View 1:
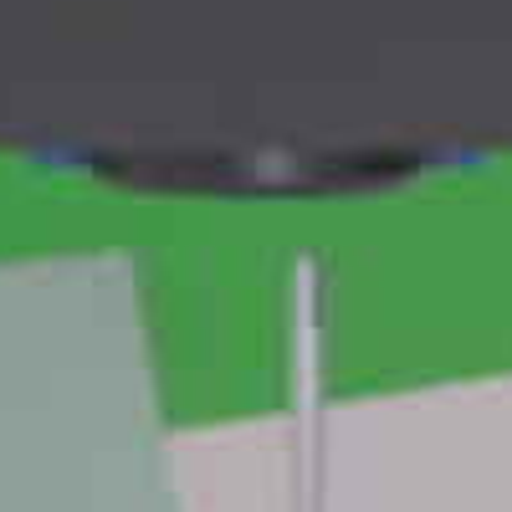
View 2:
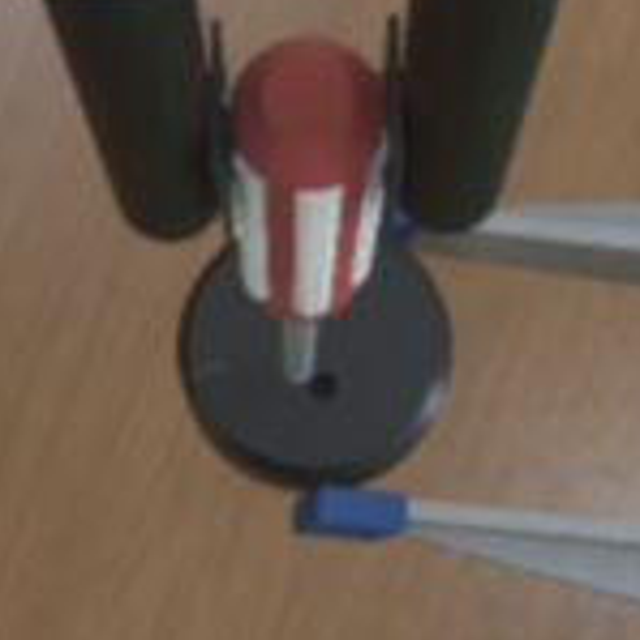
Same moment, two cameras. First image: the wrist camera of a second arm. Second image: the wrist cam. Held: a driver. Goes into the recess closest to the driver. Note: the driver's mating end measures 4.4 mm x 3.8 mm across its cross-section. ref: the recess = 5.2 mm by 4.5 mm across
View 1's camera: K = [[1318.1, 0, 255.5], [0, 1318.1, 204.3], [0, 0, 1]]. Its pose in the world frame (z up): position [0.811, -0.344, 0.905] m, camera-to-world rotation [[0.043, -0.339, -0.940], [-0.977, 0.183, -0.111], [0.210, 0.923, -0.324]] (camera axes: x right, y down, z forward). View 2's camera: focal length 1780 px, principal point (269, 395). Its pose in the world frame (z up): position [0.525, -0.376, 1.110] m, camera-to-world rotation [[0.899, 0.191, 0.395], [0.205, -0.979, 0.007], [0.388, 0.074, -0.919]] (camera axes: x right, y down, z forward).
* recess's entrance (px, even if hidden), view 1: (309, 185)
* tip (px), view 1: (305, 255)
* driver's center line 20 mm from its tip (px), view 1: (306, 398)
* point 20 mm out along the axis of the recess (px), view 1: (307, 333)
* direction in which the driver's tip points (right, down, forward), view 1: [-0.01, -1.00, -0.10]
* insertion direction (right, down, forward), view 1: [0.01, -0.99, -0.10]
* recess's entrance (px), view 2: (323, 386)
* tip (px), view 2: (298, 370)
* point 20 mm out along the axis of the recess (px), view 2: (326, 360)
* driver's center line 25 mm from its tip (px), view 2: (299, 337)
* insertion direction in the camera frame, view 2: [0.01, 0.19, 0.98]
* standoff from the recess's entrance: 9.9 mm
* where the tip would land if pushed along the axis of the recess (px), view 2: (297, 383)
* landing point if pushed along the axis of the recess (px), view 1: (306, 183)
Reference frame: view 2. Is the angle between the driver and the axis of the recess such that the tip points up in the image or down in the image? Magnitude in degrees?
1° up
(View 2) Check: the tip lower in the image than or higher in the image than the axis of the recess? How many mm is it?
0.6 mm higher
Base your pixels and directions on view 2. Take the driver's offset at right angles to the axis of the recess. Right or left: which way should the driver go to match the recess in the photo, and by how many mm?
Right, 4.2 mm
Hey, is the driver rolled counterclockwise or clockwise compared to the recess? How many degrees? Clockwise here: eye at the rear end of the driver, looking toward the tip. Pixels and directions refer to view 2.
Can't tell exactly from this view: somewhere between 9° clockwise and 28° counterclockwise. A closer look or another angle would help.
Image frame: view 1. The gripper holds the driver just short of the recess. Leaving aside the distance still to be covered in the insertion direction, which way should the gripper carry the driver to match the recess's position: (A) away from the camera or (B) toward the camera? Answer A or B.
B
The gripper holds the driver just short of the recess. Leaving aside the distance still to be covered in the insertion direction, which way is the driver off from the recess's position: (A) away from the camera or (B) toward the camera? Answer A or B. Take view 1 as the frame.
A
